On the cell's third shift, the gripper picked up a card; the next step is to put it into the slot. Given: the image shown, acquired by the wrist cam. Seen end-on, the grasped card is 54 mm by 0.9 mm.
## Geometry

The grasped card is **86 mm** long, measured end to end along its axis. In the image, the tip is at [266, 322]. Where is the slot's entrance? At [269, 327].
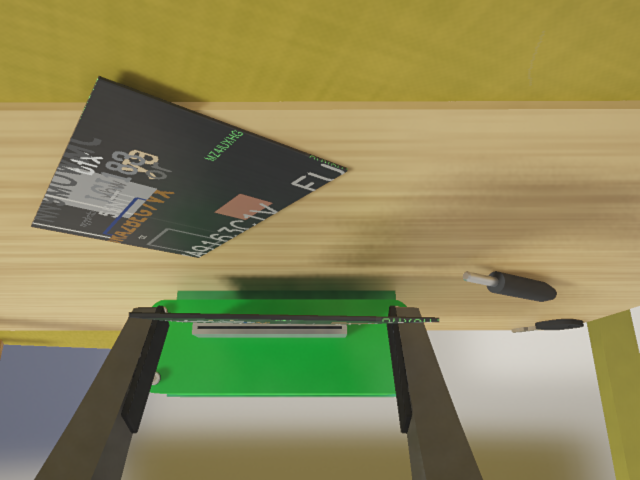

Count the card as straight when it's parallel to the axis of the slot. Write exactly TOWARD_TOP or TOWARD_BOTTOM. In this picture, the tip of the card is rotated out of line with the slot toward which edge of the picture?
TOWARD_TOP
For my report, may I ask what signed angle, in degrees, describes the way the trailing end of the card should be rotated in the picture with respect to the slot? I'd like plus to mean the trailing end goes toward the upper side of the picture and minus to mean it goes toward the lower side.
+9°
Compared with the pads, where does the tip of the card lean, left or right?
Left
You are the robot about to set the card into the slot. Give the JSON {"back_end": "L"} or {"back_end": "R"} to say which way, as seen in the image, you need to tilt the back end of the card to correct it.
{"back_end": "L"}
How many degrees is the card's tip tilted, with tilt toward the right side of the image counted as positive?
-9°
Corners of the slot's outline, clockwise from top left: [200, 325], [339, 325], [339, 329], [200, 329]
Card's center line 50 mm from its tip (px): [276, 320]
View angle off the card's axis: 3 degrees
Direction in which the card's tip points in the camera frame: [-0.16, 0.18, 0.97]
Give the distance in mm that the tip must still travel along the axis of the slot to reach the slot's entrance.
Can't tell exactly from nearly end-on: about 9 to 28 mm. A look from the side would help.
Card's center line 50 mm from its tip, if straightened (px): [244, 289]
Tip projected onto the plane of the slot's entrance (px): [269, 327]
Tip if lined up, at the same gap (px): [266, 322]
